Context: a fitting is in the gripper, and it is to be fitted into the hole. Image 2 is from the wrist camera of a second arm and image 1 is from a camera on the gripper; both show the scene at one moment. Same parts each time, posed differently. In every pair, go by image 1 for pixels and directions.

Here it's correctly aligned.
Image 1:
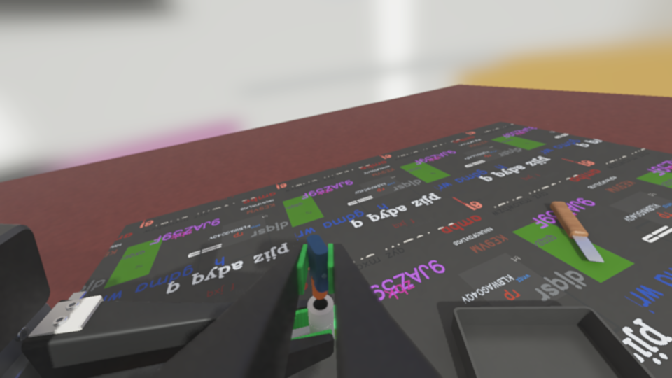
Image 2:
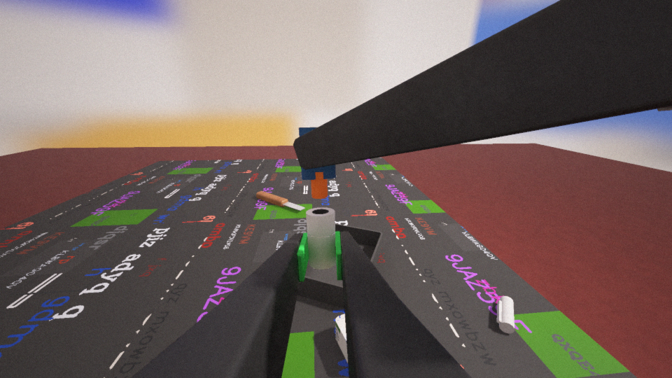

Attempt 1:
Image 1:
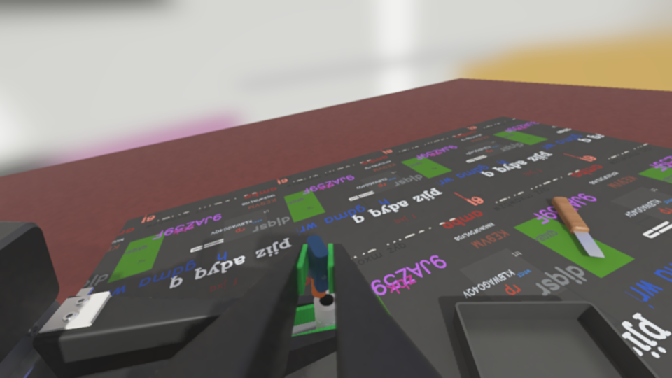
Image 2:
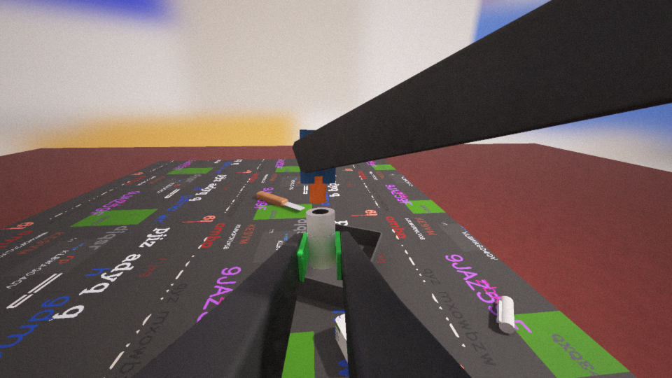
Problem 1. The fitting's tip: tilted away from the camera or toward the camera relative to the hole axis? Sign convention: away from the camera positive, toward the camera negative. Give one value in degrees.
2.7
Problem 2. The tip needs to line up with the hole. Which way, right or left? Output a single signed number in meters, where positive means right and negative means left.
0.003
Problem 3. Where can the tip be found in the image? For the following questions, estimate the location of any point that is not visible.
[319, 292]
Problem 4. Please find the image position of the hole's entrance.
[326, 299]
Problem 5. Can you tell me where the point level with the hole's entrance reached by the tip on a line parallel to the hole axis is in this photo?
[319, 300]
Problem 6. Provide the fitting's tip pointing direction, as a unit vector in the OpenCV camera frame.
[-0.01, 0.87, 0.48]
